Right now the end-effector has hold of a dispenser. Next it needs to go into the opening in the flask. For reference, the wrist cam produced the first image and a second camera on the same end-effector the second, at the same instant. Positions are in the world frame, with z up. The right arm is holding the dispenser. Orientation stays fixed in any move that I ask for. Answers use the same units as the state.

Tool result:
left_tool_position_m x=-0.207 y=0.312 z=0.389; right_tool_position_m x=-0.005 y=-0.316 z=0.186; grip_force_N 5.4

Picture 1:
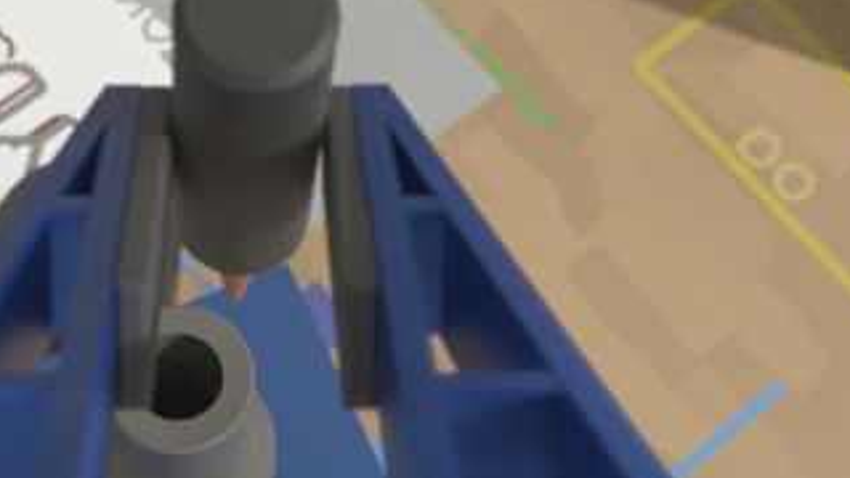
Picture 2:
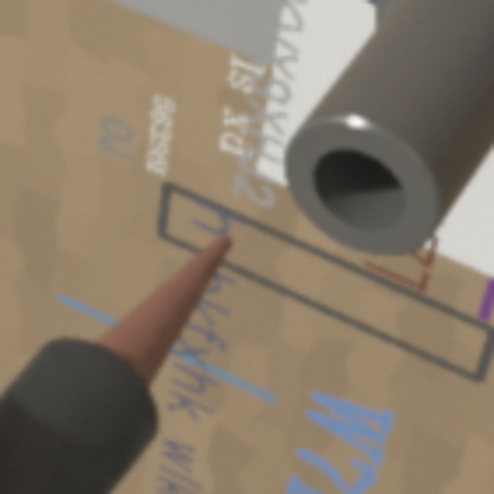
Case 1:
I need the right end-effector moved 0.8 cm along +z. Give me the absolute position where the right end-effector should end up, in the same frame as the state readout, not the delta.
x=-0.005 y=-0.316 z=0.194
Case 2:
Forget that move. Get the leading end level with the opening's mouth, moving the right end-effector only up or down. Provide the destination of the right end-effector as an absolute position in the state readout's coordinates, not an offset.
x=-0.005 y=-0.316 z=0.173
